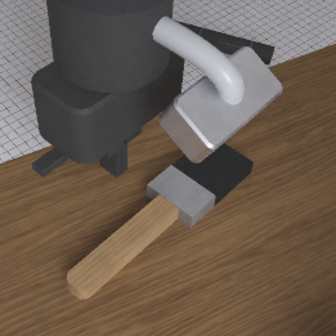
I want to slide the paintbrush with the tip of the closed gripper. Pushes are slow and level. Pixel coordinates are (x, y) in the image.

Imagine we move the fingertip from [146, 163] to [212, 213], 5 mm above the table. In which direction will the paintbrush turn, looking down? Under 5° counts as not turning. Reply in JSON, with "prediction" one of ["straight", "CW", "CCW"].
{"prediction": "CW"}
